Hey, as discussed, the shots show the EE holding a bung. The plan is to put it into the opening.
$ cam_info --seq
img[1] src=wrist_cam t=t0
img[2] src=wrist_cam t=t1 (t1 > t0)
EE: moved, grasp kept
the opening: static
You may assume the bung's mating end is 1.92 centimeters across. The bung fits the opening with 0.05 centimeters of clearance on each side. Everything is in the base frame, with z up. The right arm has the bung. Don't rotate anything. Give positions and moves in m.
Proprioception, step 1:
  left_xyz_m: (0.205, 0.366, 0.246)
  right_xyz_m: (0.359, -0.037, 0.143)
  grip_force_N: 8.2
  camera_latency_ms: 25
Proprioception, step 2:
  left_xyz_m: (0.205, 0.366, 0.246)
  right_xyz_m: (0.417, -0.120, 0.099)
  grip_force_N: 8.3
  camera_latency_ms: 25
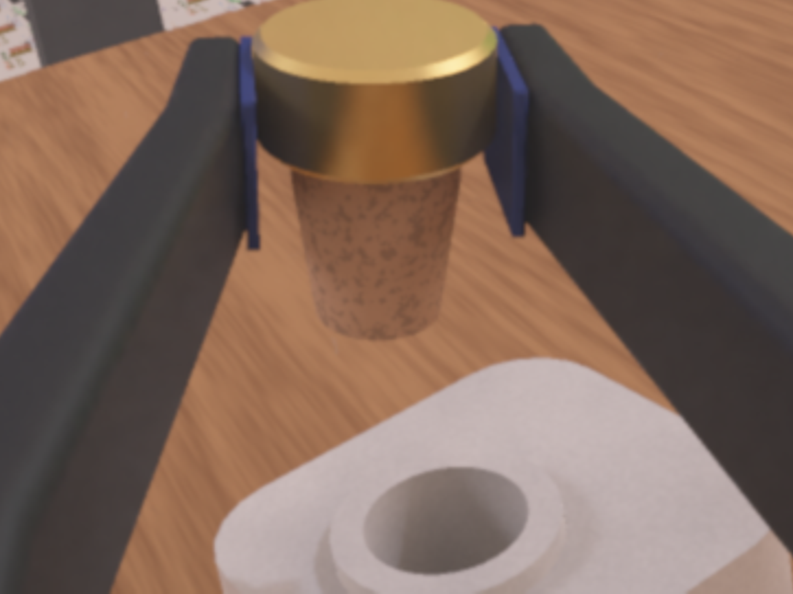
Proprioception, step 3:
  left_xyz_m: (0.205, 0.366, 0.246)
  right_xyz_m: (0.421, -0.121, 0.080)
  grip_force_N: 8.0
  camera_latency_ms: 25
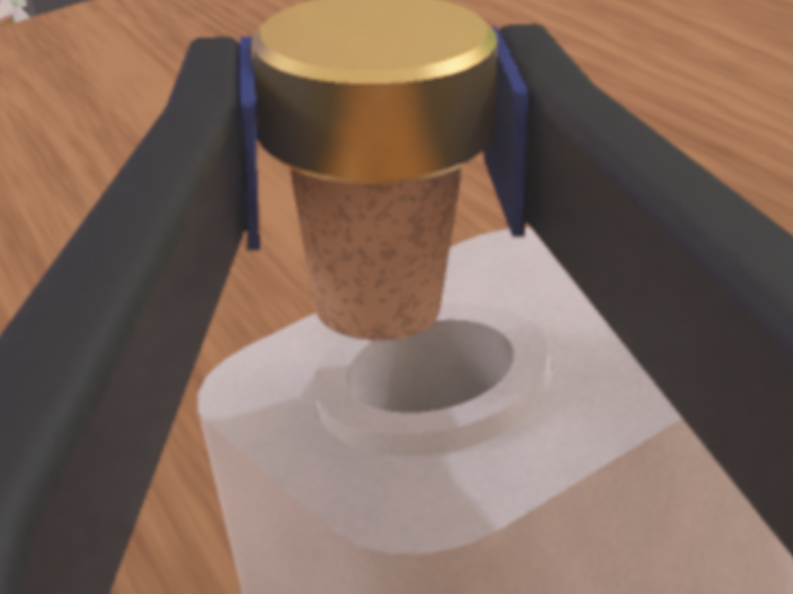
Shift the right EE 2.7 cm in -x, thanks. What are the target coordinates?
(0.394, -0.121, 0.080)
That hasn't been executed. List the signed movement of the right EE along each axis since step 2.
(0.004, -0.001, -0.019)
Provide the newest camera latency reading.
25 ms
